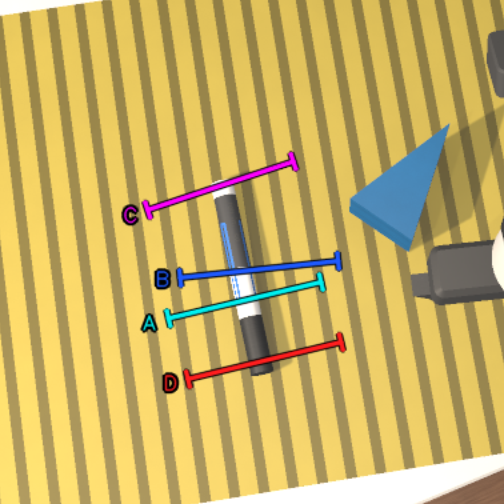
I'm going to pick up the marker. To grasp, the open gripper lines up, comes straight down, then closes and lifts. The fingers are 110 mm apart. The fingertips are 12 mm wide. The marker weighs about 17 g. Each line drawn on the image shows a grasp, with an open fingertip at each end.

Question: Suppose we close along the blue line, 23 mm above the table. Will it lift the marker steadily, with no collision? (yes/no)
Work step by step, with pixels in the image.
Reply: Open fingertips: (180, 277) and (338, 260)
Way in: clear.
Between the pads: nothing. They close 7 mm short of it.
Answer: no
